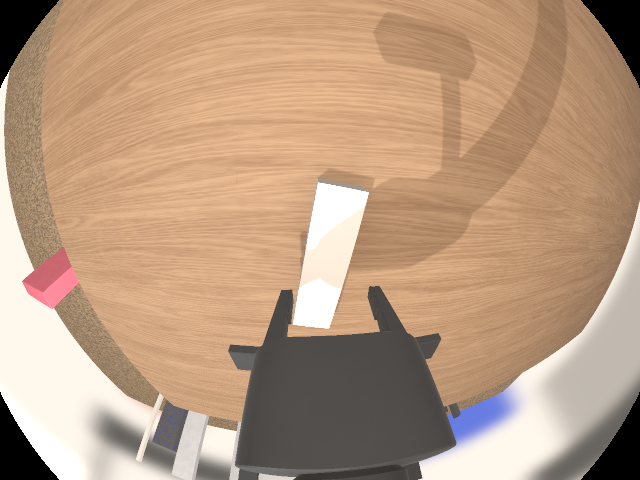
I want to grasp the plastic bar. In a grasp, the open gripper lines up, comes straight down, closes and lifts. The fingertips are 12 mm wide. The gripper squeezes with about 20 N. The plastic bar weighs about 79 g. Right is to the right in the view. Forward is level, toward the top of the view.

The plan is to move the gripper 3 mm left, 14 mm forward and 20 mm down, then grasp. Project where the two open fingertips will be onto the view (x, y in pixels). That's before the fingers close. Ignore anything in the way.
(290, 266) and (361, 263)

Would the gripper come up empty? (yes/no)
no
